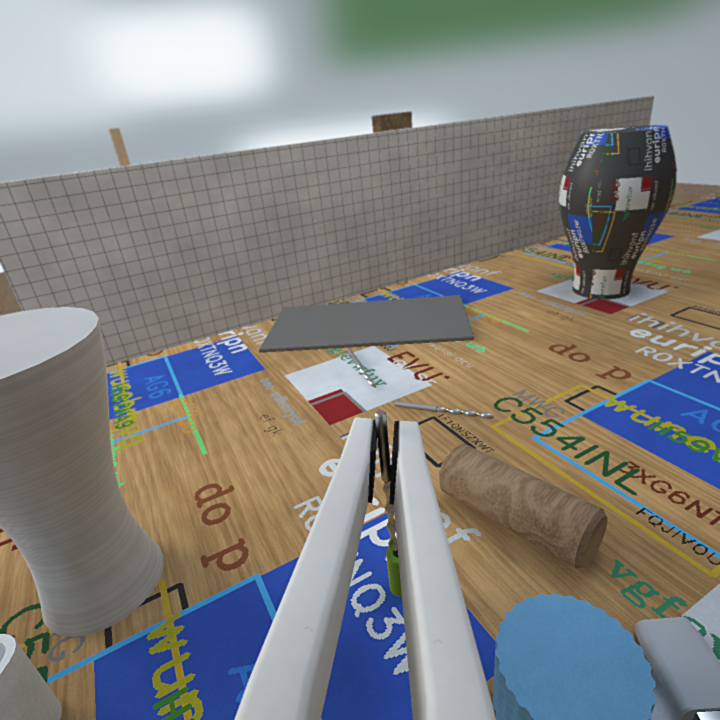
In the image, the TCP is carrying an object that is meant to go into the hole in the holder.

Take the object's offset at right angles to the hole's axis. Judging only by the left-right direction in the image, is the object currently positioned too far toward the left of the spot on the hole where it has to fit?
Yes
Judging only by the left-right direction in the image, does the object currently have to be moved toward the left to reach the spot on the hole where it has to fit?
No
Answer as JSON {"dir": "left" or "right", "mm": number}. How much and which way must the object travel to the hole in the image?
{"dir": "right", "mm": 2.0}
